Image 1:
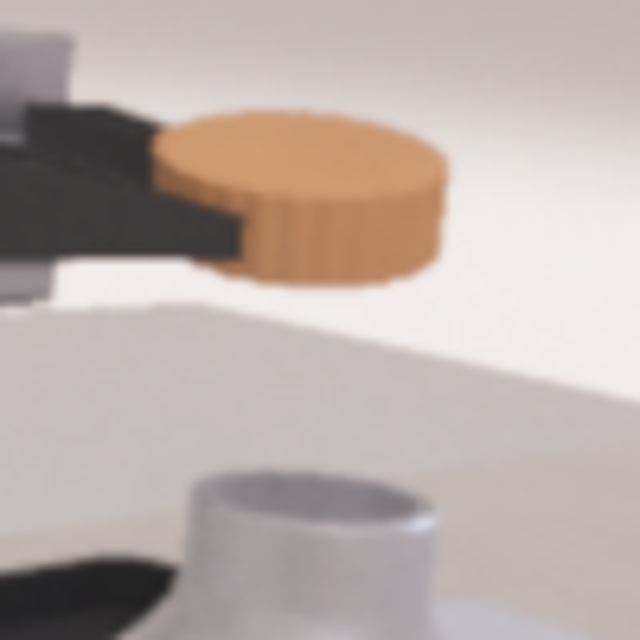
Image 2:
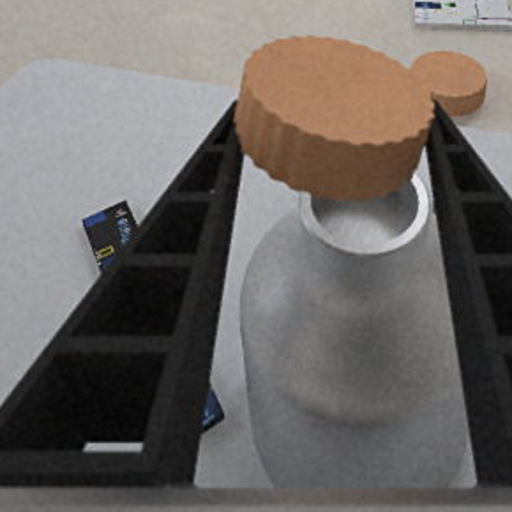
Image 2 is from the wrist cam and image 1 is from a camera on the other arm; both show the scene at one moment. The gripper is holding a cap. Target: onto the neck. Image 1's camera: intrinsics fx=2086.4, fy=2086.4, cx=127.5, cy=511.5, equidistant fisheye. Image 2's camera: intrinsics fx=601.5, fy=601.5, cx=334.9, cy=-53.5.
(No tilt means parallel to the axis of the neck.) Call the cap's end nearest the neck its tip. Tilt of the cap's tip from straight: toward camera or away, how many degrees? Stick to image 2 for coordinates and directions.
Toward, 7°

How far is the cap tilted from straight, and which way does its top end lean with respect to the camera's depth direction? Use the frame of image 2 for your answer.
7 degrees, top end away from the camera

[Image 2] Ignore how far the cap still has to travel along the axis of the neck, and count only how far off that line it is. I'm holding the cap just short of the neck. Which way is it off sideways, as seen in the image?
Left.

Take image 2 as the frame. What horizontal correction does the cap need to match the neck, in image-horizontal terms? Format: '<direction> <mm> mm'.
right 10.1 mm

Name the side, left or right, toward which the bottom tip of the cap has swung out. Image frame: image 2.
left

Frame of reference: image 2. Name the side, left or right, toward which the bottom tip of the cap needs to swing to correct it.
right

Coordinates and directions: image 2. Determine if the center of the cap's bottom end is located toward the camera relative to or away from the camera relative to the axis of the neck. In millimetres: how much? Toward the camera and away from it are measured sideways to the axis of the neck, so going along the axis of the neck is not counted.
toward, 14.7 mm

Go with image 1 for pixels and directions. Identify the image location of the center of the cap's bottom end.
(296, 238)

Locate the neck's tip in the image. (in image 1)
(314, 496)

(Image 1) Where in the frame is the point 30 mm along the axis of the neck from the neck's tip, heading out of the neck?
(333, 302)

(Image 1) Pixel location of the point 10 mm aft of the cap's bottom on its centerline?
(301, 178)

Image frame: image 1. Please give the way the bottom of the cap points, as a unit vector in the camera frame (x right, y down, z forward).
[-0.04, 0.89, 0.46]

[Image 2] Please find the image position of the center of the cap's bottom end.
(327, 133)

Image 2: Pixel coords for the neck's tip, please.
(364, 197)

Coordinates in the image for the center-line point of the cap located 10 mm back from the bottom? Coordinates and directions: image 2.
(336, 98)

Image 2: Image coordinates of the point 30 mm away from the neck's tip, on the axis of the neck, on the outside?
(366, 117)

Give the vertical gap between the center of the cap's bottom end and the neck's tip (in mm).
37.6 mm

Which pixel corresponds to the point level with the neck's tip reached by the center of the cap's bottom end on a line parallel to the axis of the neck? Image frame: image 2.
(328, 239)

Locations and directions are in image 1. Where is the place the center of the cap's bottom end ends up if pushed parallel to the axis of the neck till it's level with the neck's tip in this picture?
(275, 469)
